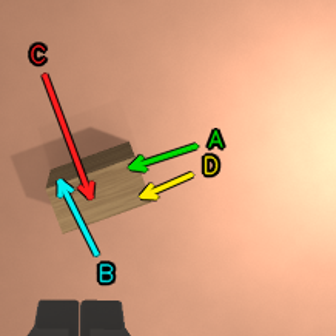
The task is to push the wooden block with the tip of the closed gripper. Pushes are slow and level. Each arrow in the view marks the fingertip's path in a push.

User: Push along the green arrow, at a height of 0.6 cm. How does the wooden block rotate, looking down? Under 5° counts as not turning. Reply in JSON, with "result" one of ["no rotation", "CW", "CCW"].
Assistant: {"result": "no rotation"}
